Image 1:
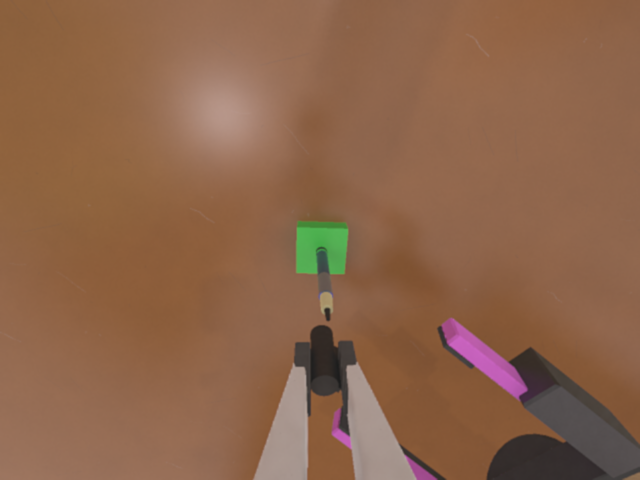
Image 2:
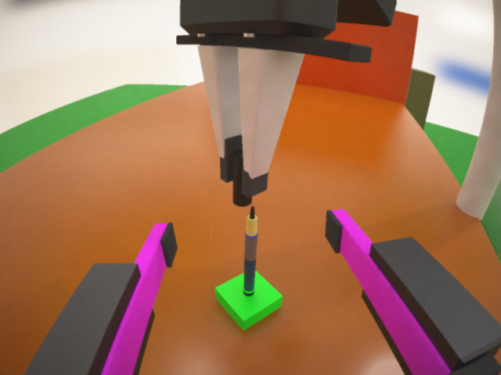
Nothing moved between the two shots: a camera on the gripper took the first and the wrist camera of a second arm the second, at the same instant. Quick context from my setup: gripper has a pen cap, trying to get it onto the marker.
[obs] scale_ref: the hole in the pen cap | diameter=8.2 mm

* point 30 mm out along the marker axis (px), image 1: [332, 367]
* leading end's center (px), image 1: [321, 333]
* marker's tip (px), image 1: [328, 319]
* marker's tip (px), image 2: [252, 206]
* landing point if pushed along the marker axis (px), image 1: [321, 328]
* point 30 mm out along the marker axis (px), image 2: [254, 160]
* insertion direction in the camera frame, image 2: [-0.04, 0.85, 0.52]
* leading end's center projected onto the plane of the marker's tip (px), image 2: [242, 207]
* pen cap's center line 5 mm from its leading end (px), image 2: [242, 194]
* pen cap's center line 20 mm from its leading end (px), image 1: [323, 365]
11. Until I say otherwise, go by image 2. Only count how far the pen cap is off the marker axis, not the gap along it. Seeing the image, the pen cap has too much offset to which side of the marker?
The left
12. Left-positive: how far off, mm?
6.2 mm
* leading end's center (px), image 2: [242, 201]
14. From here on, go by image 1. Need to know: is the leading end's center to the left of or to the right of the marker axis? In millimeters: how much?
3.8 mm left
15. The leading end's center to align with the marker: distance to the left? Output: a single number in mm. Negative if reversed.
-3.8
